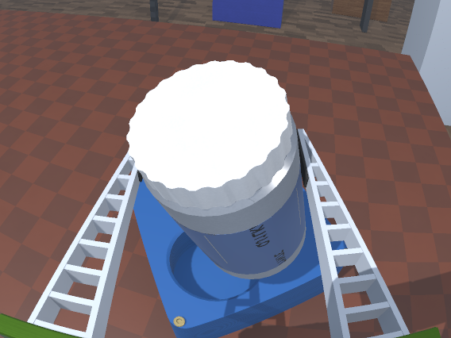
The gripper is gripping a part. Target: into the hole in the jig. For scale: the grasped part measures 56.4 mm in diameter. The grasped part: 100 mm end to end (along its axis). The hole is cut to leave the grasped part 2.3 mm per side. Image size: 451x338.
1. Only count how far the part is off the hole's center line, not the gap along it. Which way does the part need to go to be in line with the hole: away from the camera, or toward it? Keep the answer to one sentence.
It needs to go away from the camera.
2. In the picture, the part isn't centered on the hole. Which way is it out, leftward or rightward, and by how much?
Rightward, 21.5 mm
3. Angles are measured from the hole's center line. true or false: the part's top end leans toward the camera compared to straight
true
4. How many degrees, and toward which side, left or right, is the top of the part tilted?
14 degrees, left
